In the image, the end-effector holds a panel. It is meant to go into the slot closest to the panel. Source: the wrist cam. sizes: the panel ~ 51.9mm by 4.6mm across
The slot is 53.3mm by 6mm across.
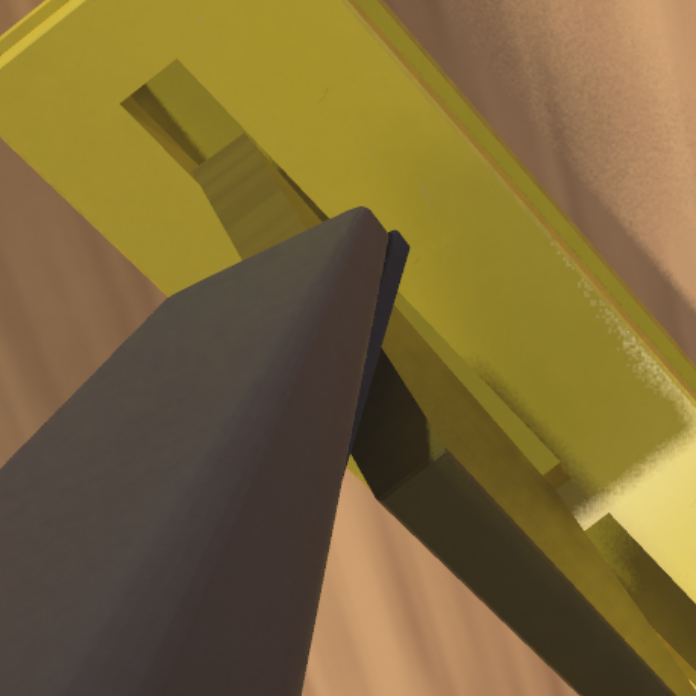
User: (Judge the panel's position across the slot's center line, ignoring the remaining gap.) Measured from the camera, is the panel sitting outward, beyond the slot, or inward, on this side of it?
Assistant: Outward
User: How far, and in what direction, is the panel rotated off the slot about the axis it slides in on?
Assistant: 6 degrees clockwise
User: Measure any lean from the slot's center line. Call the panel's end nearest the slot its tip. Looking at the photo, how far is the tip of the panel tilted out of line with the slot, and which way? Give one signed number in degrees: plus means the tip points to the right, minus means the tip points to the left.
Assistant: -17°
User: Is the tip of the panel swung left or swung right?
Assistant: It's swung left.
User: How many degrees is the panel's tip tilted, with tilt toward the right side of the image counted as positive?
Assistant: -17°
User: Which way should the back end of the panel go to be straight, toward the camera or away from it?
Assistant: Toward the camera, by 11°.
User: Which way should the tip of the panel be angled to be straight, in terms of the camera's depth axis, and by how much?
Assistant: Away from the camera, 11°
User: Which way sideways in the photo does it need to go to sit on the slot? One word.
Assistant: left
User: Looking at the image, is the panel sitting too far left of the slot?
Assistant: No
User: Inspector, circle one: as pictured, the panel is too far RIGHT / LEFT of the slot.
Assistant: Right
